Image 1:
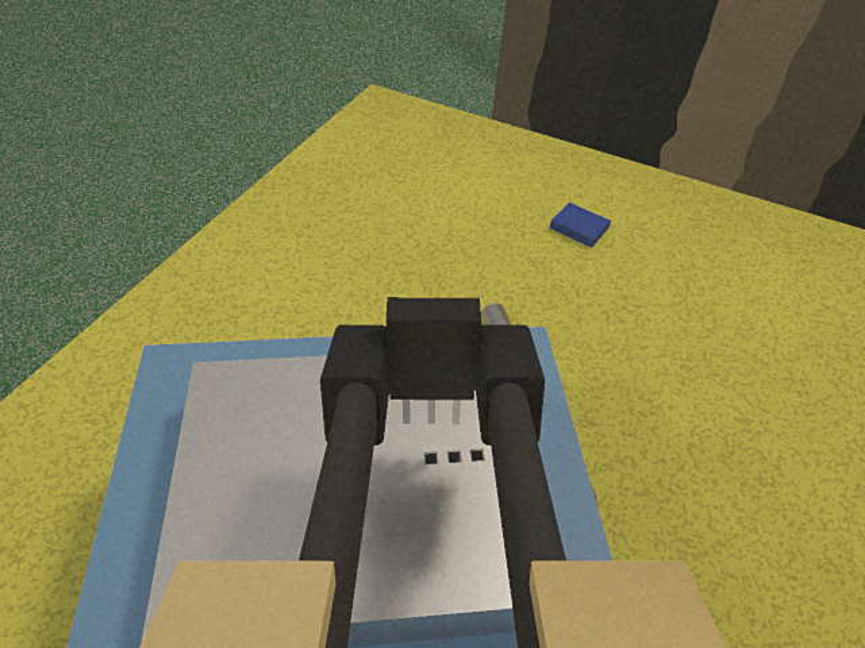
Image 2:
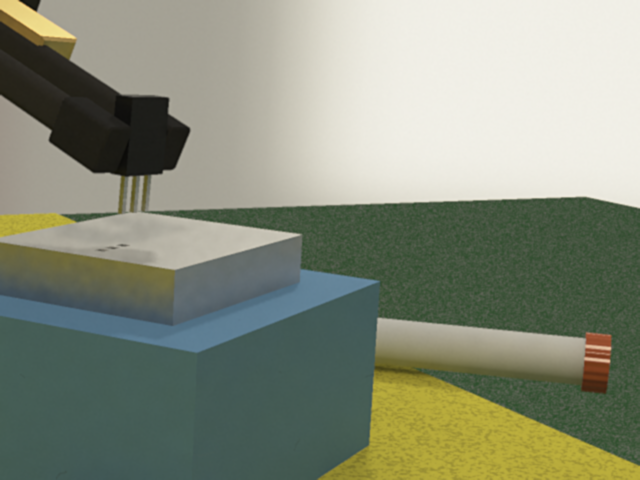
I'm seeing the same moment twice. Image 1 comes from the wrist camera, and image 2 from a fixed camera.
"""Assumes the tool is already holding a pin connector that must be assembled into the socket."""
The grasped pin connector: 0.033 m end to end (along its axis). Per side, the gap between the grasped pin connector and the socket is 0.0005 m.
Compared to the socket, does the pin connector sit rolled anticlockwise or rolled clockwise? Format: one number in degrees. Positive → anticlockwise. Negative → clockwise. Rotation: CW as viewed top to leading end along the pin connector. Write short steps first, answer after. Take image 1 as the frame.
Across its leading end, its midline runs from (403, 420) to (459, 421)
Matched to the socket, that would run from (403, 423) to (458, 419)
So it's rolled about 6° clockwise
Answer: -6
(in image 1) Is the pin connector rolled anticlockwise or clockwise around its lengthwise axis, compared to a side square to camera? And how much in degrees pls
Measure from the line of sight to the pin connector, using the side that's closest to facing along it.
anticlockwise, 1 degree
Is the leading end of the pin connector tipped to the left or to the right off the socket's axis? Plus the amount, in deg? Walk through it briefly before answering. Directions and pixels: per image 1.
Leading end at (431, 421)
30 mm back along its center line: (433, 321)
If it were straight, that would be at (438, 326)
The difference has a component of 5.9 px to the left
At about 5.72 px/mm, that's 5.9 / 5.72 = 1.0 mm
Its top leans asin(1.0 / 30) = 2° that way, so its leading end points to the right
Answer: right, 2 degrees
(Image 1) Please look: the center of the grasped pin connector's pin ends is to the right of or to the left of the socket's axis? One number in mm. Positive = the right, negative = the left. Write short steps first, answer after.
Leading end at (431, 421), socket at (454, 456)
Gap along the axis ≈ 9.9 mm
Pushed straight in, it lands at (429, 445)
Its miss has a component of 26.2 px to the left
Scale that way ≈ 4.56 px/mm
Offset = 26.2 / 4.56 = 5.7 mm
Answer: -5.7
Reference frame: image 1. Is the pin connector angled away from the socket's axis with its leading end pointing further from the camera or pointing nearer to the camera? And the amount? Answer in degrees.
nearer, 2 degrees
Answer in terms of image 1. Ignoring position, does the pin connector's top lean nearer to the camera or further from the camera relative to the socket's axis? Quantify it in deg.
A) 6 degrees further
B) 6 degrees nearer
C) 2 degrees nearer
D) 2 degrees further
D
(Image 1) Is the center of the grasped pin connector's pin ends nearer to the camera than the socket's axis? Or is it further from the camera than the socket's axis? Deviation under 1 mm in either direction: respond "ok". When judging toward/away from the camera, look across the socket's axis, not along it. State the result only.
further
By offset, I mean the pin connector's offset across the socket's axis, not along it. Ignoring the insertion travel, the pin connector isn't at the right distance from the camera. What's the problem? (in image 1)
It's too far from the camera.
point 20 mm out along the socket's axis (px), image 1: (461, 404)
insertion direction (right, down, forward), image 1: [-0.04, 0.66, 0.75]
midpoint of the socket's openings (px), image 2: (112, 247)
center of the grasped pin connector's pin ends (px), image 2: (133, 212)
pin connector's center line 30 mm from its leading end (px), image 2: (142, 107)
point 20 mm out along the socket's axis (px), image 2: (114, 177)
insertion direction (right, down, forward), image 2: [-0.06, 0.98, 0.17]
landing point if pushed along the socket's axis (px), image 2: (132, 246)
